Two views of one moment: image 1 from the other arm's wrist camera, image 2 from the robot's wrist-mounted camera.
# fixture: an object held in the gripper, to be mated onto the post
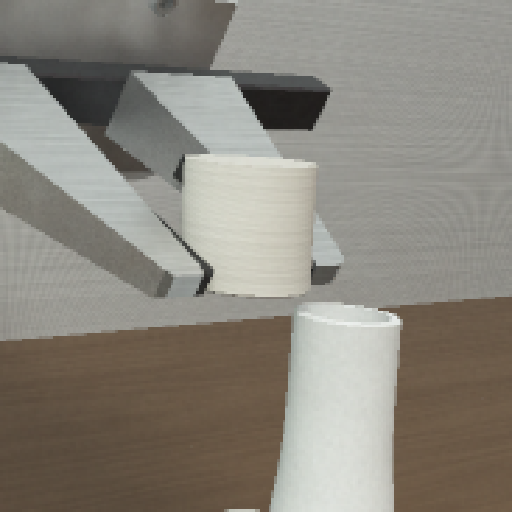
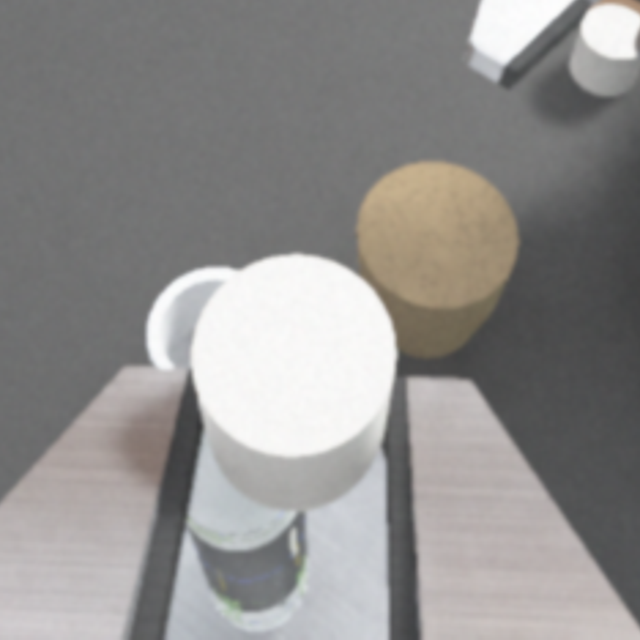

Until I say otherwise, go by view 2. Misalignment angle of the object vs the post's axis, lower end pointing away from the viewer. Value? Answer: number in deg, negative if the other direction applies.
0
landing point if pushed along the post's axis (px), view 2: (296, 425)
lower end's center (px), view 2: (295, 416)
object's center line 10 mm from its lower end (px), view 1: (247, 209)
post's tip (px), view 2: (211, 327)
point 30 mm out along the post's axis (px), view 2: (183, 178)
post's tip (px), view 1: (346, 313)
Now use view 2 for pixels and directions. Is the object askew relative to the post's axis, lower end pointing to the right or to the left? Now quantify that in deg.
left, 1°
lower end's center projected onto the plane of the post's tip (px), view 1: (241, 303)
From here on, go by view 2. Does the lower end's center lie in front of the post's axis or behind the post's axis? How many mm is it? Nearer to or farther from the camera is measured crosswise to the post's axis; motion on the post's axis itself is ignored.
in front, 11.4 mm
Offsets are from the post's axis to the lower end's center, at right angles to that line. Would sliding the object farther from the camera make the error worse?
No
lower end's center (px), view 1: (242, 285)
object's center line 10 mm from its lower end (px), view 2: (294, 377)
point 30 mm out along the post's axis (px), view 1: (363, 81)
